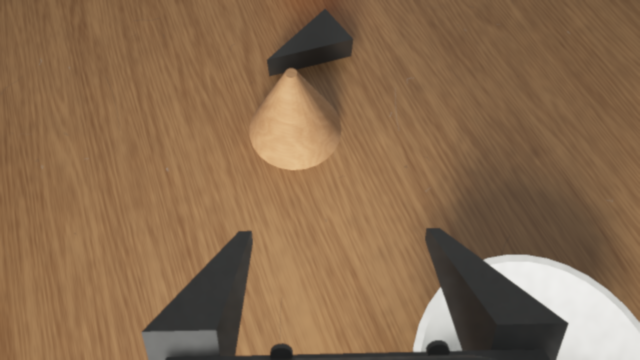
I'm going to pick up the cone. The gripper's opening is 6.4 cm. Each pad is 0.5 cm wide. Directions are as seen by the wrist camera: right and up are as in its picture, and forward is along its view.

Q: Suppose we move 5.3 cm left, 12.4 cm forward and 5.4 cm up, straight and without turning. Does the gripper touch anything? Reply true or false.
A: true
